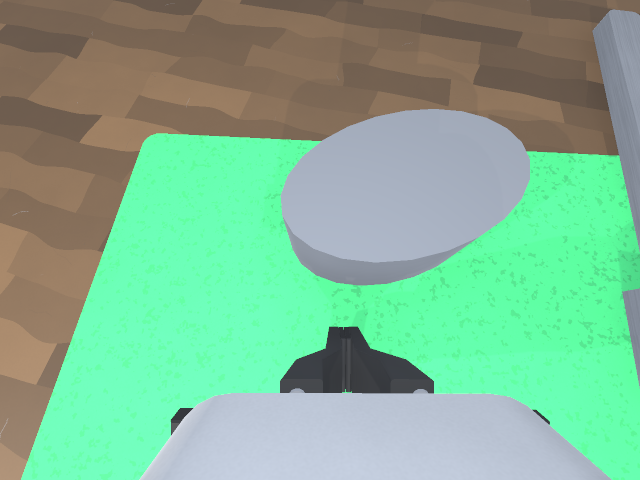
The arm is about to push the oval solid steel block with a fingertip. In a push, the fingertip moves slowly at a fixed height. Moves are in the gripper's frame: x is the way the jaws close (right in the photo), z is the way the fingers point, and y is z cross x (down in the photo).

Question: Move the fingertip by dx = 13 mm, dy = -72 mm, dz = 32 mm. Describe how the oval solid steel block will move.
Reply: It slides, and turns clockwise by about 25° (seen from above).
